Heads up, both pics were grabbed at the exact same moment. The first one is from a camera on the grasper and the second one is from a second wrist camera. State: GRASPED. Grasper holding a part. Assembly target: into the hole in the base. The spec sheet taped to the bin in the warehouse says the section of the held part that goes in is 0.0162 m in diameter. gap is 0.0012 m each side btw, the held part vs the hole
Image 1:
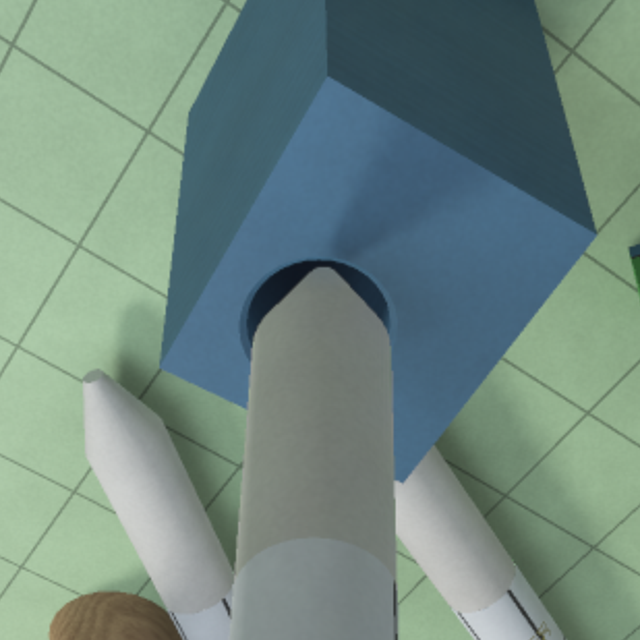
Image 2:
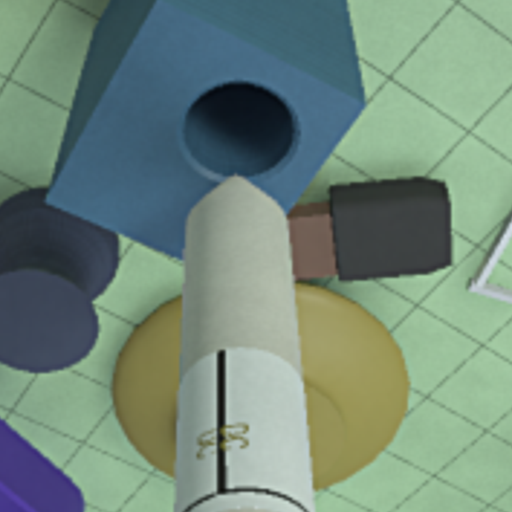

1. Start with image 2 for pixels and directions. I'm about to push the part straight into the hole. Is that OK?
Not yet. Tilt the part's rear end 3° further from the camera, pivoting on its tip. Move the part 8.5 mm nearer to the camera. Then slide it straight in.
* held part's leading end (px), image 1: (323, 281)
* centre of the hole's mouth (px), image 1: (318, 329)
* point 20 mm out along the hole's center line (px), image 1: (319, 422)
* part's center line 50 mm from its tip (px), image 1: (316, 566)
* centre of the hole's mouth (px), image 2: (238, 134)
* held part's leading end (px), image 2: (235, 186)
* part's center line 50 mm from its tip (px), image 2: (240, 374)
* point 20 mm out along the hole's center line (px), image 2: (237, 198)
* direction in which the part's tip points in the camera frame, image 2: [-0.02, -0.73, 0.68]
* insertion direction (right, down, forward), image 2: [0.00, -0.76, 0.65]
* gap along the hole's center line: 2.9 mm
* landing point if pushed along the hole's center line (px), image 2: (235, 176)
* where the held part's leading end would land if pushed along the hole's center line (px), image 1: (323, 268)
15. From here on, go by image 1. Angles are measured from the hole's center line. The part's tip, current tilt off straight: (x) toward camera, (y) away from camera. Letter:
x
